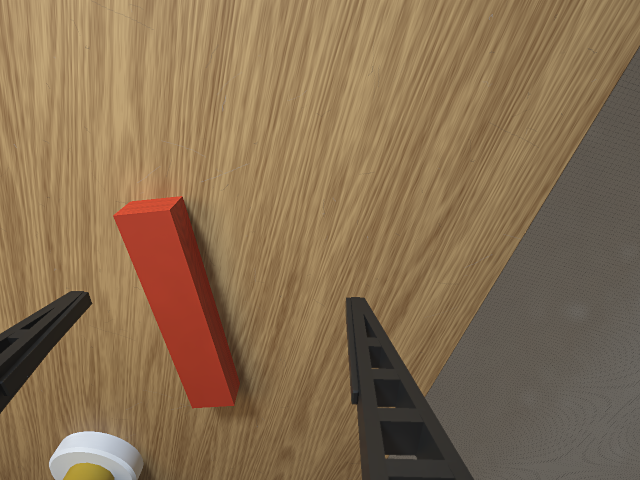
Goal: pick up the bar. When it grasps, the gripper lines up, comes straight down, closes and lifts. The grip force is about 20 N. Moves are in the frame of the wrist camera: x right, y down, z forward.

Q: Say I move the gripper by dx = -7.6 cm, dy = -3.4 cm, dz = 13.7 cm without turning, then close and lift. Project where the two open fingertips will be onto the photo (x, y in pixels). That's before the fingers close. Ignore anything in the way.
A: (102, 219) and (223, 221)

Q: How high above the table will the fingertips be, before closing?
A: 0.9 cm

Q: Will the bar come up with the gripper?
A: Yes.
